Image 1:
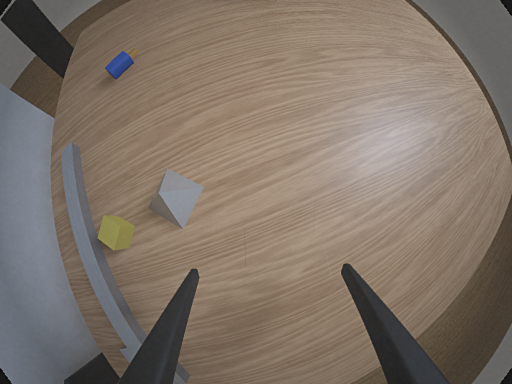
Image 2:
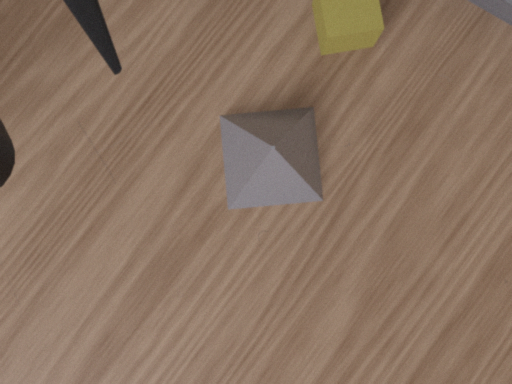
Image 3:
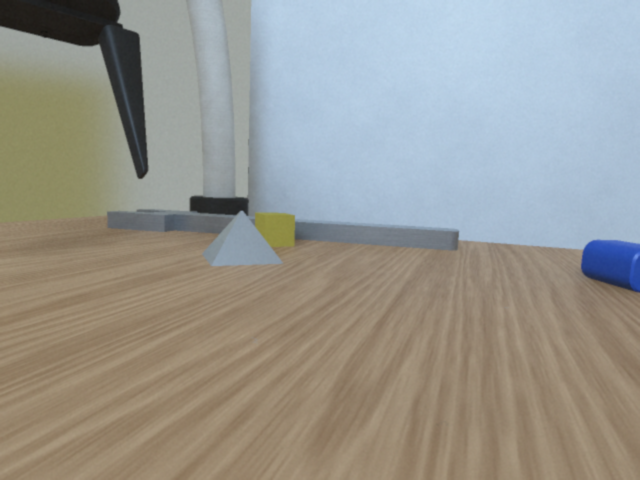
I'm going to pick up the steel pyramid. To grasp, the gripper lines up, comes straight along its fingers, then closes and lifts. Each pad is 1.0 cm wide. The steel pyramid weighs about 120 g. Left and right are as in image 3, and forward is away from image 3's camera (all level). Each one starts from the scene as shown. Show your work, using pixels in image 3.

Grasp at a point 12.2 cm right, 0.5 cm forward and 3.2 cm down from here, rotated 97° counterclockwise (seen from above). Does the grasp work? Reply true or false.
Open fingertips: (236, 233) and (363, 250)
Their height above the table: 1.5 cm
Way in: a finger hits the steel pyramid at (232, 221).
Answer: false

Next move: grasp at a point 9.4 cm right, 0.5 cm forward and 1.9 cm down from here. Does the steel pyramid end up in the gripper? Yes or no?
Open fingertips: (165, 216) and (297, 212)
Their height above the table: 2.8 cm
Way in: clear.
Between the pads: nothing. They close 0.7 cm to the side of it.
Answer: No
